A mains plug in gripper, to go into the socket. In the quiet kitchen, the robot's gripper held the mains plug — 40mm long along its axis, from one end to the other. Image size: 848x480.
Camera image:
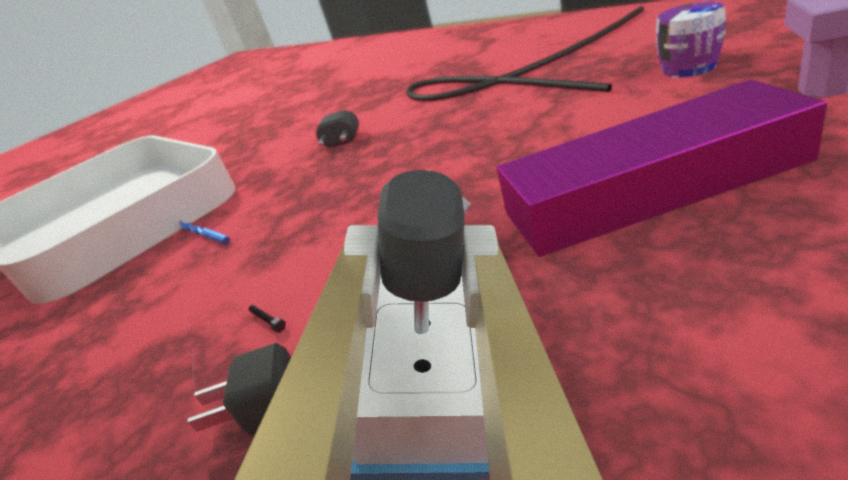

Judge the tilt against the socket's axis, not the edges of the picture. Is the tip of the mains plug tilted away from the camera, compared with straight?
Yes
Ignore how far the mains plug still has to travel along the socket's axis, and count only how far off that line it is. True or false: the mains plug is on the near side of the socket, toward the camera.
False
